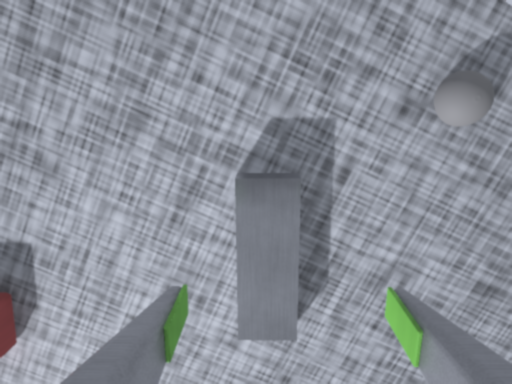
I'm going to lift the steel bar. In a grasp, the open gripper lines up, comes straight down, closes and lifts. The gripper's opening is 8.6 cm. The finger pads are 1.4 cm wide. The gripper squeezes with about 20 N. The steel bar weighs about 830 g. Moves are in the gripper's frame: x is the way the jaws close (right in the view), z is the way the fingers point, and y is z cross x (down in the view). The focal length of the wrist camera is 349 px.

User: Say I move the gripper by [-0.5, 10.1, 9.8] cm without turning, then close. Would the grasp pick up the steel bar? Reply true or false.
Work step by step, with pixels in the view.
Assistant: Open fingertips: [214, 349] and [325, 350]
Their height above the table: 1.1 cm
Way in: clear.
Between the pads: nothing. They close 0.8 cm to the side of it.
Answer: false

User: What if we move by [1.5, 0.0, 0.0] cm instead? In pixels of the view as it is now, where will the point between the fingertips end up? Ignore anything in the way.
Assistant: [320, 300]

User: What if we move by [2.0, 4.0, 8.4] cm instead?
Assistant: [306, 287]
